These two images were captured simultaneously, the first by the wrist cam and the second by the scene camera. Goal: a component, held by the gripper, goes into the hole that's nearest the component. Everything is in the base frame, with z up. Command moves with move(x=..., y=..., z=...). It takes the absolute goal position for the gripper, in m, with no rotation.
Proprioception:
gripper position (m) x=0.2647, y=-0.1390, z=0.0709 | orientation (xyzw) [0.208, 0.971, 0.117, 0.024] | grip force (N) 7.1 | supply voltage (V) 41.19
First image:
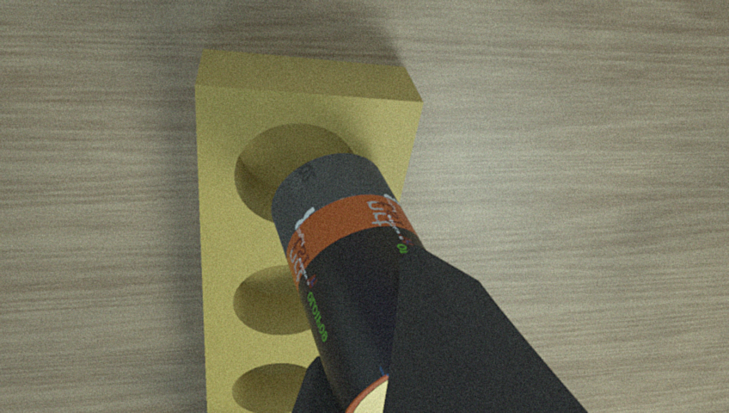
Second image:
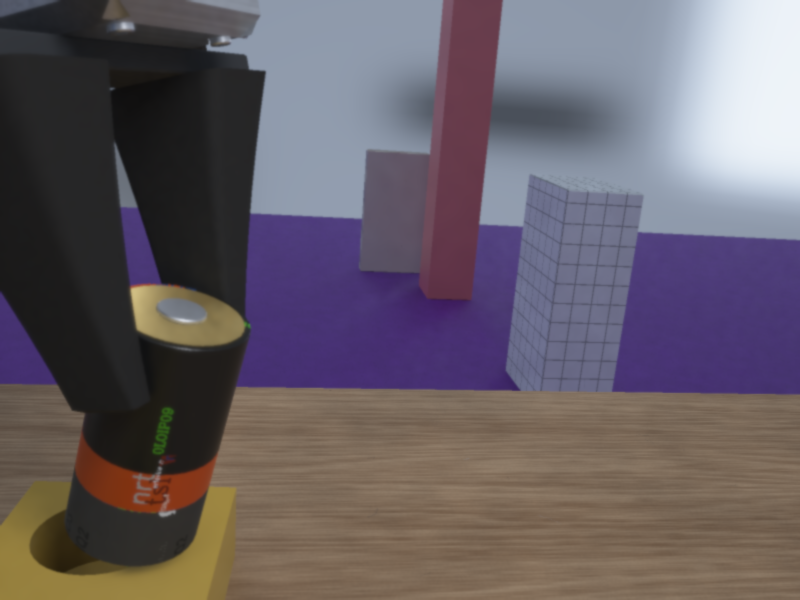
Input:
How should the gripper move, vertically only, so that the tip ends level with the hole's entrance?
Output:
move(x=0.2647, y=-0.1390, z=0.0651)
